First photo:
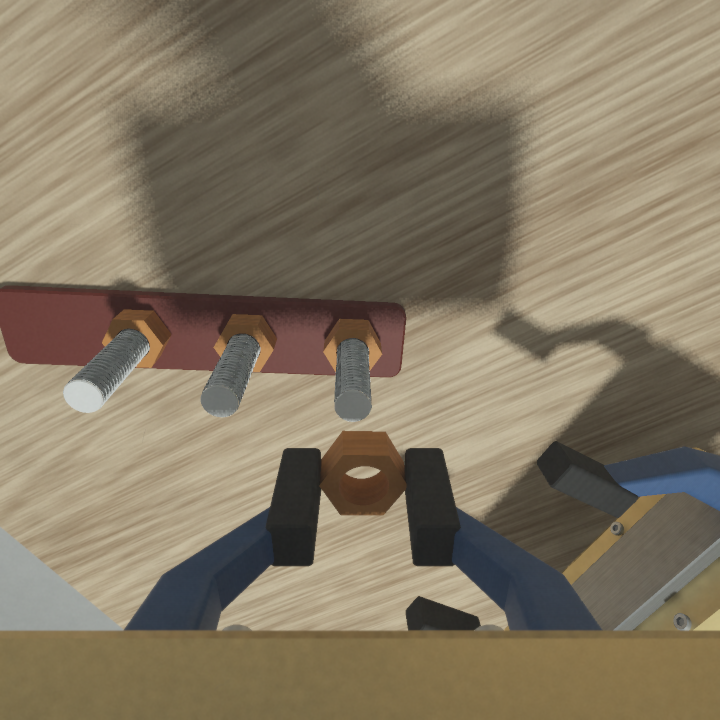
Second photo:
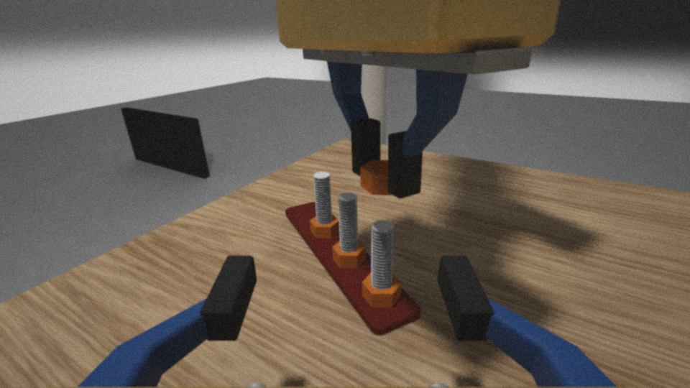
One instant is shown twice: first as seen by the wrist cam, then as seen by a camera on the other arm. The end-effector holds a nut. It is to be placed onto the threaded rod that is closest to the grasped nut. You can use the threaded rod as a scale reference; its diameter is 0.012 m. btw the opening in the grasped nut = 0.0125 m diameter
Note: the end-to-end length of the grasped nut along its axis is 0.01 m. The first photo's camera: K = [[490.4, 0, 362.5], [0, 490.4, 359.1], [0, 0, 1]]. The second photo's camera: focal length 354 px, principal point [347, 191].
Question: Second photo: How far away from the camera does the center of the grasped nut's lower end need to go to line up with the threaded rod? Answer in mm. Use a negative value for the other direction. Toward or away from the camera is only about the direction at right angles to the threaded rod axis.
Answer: +3.0
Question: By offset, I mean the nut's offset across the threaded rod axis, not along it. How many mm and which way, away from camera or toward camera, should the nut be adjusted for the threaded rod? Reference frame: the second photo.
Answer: 3.0 mm away from the camera.
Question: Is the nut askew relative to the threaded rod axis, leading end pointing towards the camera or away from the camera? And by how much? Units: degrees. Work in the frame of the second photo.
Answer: away, 1°
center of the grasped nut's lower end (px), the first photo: [362, 460]
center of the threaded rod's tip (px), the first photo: [352, 406]
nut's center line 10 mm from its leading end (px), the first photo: [363, 485]
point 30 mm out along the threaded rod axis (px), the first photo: [353, 470]
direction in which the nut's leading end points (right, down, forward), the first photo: [-0.05, -0.45, 0.89]
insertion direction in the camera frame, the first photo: [-0.02, -0.45, 0.89]
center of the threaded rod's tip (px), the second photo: [382, 225]
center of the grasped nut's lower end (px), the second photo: [383, 186]
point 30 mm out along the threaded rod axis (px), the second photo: [383, 172]
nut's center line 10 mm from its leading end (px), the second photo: [383, 167]
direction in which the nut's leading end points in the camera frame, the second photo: [0.01, 0.90, 0.44]
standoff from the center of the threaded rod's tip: 23.6 mm
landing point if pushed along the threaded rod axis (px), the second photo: [382, 228]
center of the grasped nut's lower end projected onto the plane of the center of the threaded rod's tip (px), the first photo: [360, 411]
